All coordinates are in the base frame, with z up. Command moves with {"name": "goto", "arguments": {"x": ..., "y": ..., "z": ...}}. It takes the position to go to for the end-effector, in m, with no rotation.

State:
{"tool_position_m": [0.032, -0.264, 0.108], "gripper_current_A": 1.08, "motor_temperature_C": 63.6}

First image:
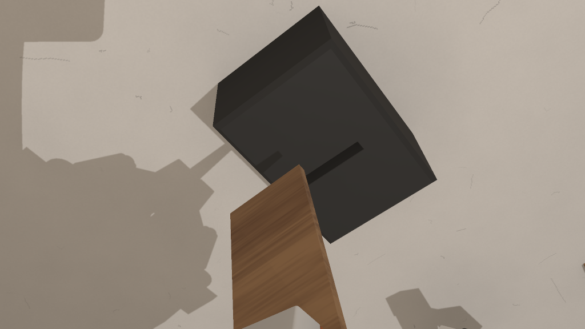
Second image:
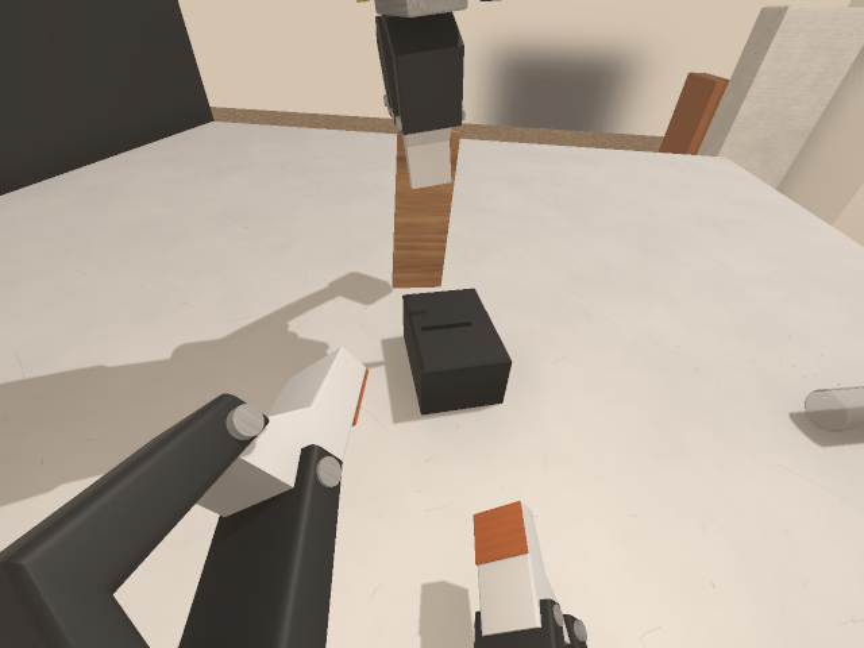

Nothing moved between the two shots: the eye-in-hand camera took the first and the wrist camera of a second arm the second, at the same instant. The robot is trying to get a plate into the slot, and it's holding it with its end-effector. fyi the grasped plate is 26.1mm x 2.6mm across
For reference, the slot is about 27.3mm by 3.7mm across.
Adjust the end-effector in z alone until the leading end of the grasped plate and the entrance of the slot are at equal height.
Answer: {"name": "goto", "arguments": {"x": 0.032, "y": -0.264, "z": 0.091}}

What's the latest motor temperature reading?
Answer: 63.6 C
